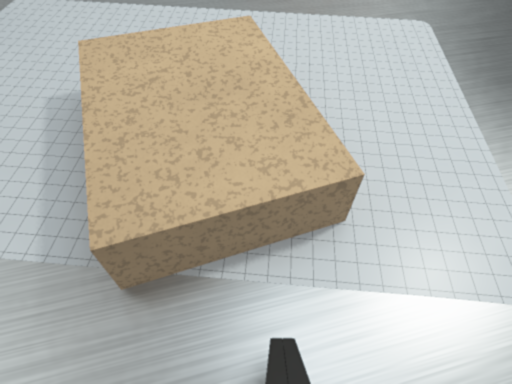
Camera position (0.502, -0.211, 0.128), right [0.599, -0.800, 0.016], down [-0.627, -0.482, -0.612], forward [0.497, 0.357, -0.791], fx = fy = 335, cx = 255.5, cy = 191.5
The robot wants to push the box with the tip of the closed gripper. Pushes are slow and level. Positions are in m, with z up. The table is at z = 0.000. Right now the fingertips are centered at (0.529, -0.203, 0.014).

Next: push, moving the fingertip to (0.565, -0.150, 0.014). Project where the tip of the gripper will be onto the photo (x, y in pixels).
(225, 193)

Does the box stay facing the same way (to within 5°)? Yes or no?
Yes
